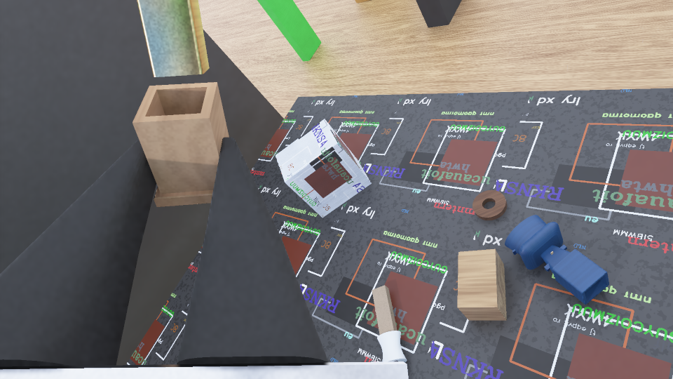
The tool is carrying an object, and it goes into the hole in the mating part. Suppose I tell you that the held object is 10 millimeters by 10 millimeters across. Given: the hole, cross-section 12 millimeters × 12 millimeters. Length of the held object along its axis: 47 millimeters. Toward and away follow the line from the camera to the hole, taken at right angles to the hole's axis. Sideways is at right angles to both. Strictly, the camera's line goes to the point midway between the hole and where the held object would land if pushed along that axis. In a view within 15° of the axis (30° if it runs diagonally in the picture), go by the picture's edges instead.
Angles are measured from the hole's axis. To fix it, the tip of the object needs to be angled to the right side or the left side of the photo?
It needs to be angled to the right side.

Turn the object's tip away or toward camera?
away

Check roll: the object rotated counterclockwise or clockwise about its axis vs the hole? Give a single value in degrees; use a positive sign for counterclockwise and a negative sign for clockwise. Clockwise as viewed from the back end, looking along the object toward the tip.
+3

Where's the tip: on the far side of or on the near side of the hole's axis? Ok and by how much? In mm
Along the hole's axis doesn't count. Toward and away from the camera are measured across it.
near side, 3.2 mm
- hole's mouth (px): (177, 100)
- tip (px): (182, 72)
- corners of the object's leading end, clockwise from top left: (152, 77), (164, 70), (209, 67), (203, 74)
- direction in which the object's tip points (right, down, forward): [0.04, 0.91, 0.41]
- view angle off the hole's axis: 62°
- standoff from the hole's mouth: 8.1 mm
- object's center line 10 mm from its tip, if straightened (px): (169, 25)
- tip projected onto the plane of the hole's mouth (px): (191, 105)
